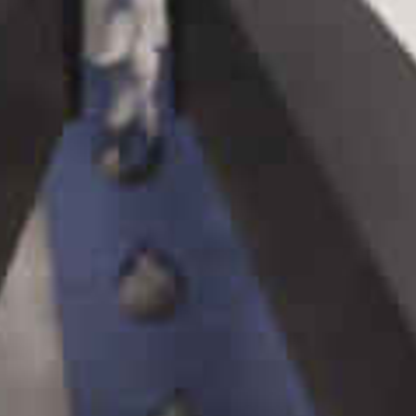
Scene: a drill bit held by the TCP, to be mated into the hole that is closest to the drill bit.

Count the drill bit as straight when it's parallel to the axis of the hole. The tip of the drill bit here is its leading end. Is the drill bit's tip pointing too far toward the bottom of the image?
Yes

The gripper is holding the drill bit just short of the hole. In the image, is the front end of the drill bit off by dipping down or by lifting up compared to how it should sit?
down
